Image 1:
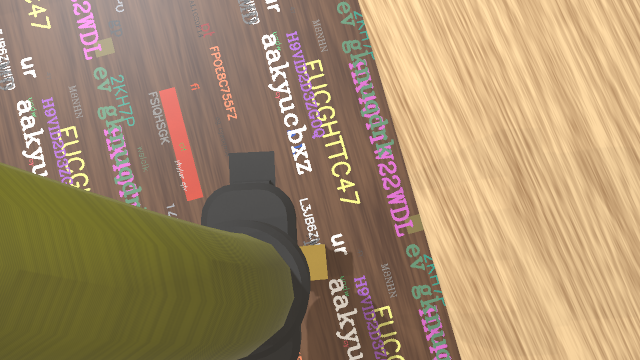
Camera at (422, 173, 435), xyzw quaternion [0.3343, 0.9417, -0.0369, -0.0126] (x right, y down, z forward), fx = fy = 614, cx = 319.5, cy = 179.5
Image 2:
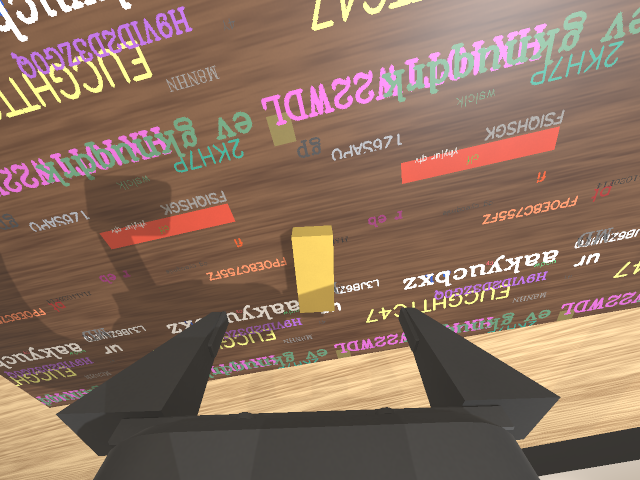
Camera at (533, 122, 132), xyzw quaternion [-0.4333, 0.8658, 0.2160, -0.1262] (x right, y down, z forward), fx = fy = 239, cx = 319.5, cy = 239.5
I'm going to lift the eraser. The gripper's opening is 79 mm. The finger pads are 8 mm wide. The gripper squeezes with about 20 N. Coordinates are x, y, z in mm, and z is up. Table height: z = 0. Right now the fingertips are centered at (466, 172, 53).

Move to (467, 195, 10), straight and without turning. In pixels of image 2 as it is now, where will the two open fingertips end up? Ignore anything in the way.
(221, 279) and (344, 277)

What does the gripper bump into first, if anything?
Nothing
